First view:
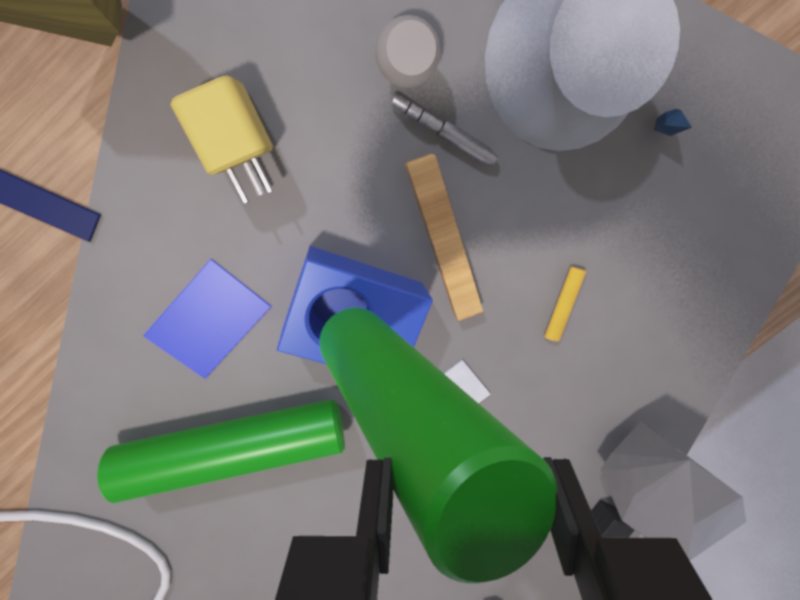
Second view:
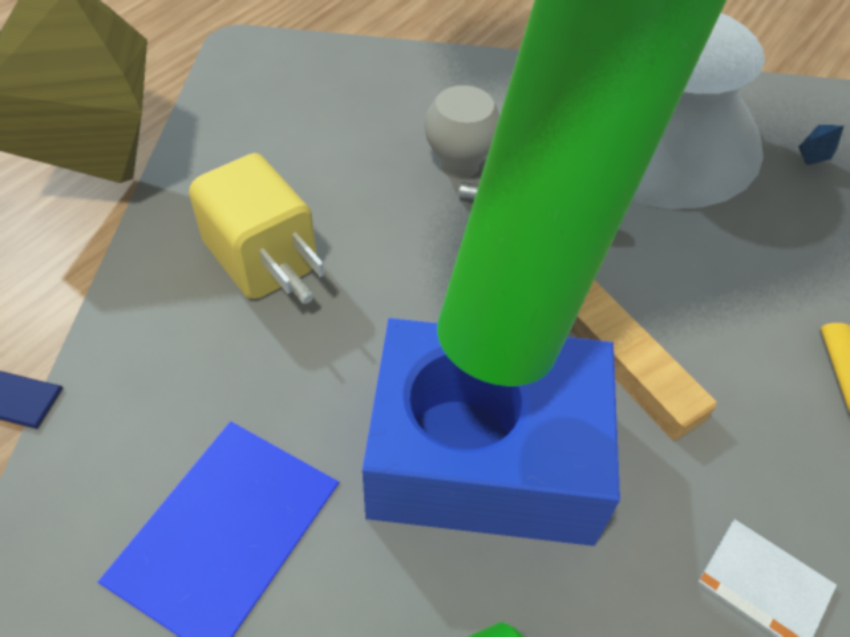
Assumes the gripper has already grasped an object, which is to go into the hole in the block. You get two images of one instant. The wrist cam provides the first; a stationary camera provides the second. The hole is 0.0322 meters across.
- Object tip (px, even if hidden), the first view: (352, 339)
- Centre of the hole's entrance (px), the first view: (340, 319)
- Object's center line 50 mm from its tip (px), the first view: (383, 378)
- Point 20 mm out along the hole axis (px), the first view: (340, 334)
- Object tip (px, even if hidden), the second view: (495, 343)
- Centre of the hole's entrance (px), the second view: (466, 395)
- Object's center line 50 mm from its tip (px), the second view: (555, 187)
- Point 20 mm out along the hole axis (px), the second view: (472, 355)
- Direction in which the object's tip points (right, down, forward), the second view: [-0.20, 0.69, 0.69]
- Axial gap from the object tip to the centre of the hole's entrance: 25 mm
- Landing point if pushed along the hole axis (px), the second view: (486, 393)
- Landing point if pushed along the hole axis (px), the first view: (351, 320)
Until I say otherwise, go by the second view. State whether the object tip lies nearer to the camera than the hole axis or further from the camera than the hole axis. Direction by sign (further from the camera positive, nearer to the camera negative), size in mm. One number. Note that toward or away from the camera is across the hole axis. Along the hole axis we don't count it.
+2
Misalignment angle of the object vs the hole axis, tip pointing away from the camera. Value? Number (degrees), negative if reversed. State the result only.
-10
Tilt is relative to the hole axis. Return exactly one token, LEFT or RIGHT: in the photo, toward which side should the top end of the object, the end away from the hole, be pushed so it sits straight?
LEFT
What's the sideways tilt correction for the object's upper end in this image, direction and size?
Left, 8°
